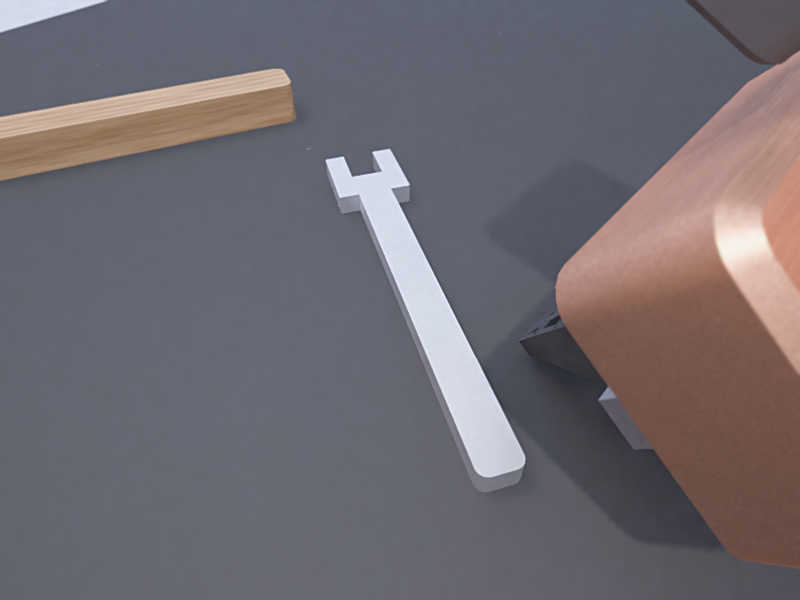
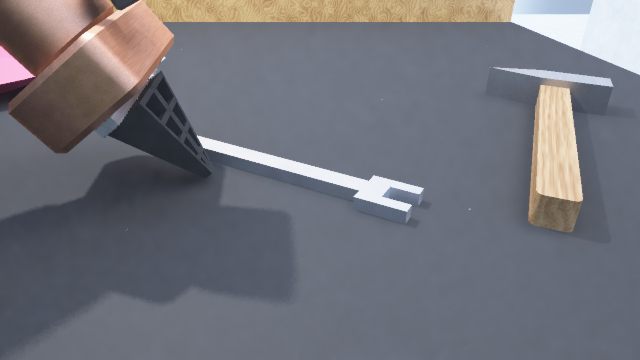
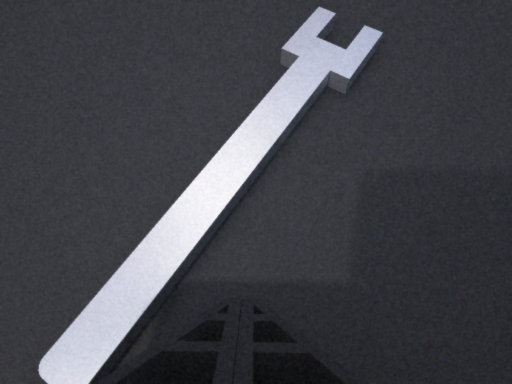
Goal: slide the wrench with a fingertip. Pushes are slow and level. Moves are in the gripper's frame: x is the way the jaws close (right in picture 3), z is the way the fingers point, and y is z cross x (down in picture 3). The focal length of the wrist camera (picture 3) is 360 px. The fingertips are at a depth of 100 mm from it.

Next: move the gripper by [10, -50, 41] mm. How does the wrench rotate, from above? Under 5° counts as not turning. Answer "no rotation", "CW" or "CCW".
no rotation
